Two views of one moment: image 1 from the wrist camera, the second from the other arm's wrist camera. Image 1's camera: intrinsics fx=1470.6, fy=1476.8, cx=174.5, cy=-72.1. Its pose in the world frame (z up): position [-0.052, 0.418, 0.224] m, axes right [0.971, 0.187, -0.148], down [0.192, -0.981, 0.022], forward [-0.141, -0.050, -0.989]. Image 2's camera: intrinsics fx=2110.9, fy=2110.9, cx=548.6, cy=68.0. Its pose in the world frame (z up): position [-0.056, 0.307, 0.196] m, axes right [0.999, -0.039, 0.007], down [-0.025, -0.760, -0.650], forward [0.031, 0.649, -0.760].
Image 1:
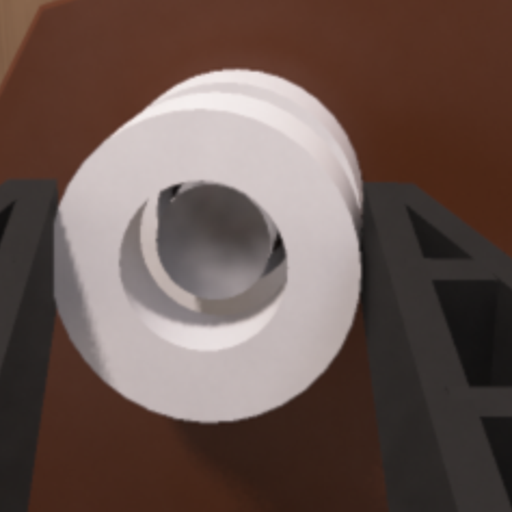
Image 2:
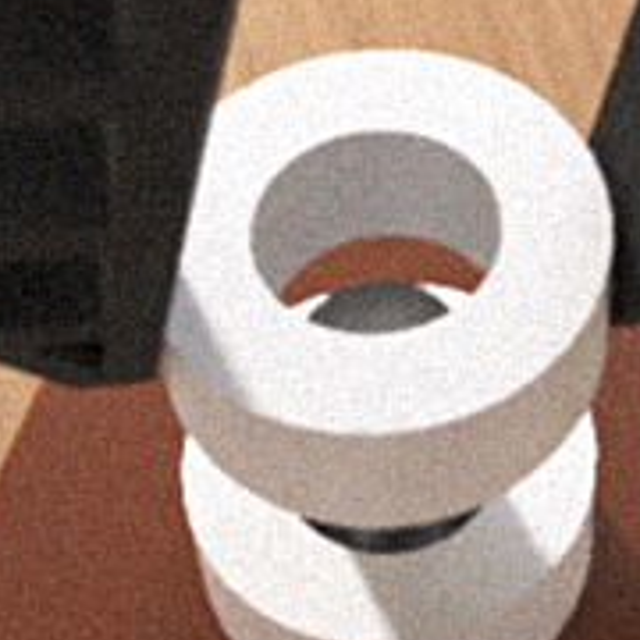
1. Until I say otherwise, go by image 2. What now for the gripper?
It's lined up and straight, so guide it straight on.
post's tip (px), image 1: (212, 241)
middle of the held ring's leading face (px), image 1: (217, 236)
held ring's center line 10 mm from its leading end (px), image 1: (204, 262)
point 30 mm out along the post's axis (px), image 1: (165, 331)
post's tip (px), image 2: (380, 352)
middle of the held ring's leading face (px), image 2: (386, 331)
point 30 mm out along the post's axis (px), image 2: (349, 43)
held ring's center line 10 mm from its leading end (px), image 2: (377, 239)
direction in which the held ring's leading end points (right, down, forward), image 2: [-0.01, 0.65, 0.76]
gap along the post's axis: 1.1 mm
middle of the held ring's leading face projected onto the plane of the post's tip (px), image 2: (387, 341)
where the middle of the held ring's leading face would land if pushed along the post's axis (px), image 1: (218, 234)
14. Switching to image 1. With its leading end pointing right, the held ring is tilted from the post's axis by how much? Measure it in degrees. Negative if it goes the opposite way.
0
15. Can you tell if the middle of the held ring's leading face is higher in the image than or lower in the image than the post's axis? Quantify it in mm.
0.8 mm higher
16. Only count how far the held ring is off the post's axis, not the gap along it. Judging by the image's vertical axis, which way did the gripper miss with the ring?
Up
